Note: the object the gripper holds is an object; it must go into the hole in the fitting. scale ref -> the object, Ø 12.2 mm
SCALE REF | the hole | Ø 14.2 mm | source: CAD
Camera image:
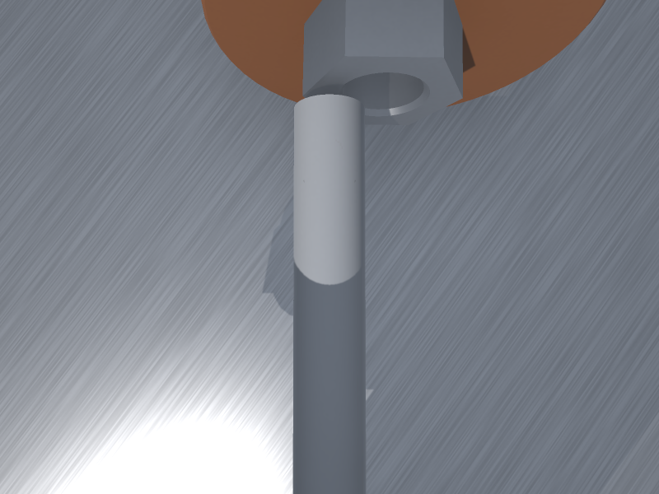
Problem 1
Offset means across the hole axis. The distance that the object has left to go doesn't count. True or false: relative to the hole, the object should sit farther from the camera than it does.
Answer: True
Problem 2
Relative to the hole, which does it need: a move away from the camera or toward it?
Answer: away
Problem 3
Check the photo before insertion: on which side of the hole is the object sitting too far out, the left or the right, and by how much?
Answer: The left, 9.2 mm
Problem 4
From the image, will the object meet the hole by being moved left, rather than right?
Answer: No
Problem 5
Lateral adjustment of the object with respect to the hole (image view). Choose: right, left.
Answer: Right
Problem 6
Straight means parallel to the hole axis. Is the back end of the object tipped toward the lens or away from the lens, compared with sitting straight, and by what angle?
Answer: Away from the lens, 2°
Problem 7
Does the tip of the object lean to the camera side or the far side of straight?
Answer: It leans to the camera side, by 2°.
